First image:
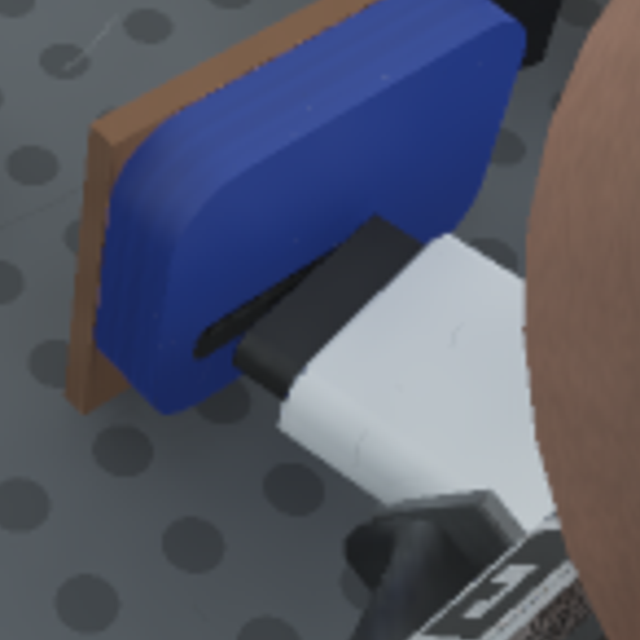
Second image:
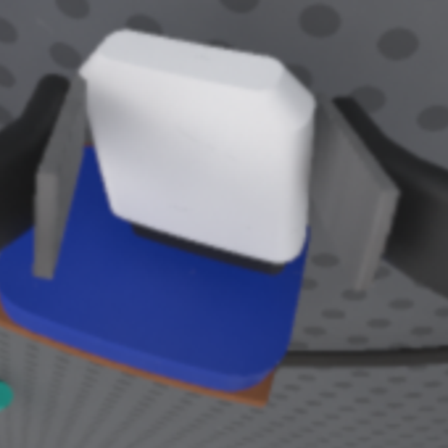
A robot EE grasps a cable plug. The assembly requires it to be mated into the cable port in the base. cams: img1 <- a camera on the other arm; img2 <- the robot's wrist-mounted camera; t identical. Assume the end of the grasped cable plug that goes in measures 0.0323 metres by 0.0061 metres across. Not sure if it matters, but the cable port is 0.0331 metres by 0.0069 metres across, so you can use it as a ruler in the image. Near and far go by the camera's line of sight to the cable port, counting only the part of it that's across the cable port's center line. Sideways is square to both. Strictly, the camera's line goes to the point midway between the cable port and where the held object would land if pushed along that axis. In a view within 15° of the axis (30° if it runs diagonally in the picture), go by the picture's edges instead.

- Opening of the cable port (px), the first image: (292, 288)
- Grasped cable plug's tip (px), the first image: (306, 286)
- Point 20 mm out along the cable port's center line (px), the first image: (405, 396)
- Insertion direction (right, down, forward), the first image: [-0.60, -0.58, 0.55]
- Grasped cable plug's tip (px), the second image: (207, 245)
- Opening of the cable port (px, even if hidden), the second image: (201, 228)
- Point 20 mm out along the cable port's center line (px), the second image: (216, 176)
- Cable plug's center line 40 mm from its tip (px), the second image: (192, 107)
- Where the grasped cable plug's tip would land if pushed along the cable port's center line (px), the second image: (204, 253)
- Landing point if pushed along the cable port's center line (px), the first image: (286, 267)
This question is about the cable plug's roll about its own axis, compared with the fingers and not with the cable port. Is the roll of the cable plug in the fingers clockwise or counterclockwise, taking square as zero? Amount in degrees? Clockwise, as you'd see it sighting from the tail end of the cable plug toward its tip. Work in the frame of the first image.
Clockwise, 24°
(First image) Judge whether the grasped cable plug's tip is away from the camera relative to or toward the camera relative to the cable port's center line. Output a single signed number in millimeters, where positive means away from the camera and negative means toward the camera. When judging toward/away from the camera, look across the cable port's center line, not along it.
-6.1
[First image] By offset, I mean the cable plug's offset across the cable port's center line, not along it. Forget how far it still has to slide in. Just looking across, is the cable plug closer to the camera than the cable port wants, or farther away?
closer
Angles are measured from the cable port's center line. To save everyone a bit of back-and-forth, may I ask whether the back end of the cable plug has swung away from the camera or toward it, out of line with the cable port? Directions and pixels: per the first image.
Away
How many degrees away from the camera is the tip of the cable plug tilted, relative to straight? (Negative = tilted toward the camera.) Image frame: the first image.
-8°
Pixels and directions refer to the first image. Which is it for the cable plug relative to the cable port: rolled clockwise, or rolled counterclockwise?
Clockwise
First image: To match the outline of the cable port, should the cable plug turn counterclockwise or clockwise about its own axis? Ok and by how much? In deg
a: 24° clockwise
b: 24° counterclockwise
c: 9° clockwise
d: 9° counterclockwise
d
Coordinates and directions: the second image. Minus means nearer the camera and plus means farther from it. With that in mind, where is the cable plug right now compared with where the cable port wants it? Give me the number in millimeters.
-5.8 mm
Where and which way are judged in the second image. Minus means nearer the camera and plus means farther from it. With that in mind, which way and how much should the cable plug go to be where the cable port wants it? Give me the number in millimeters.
+5.8 mm
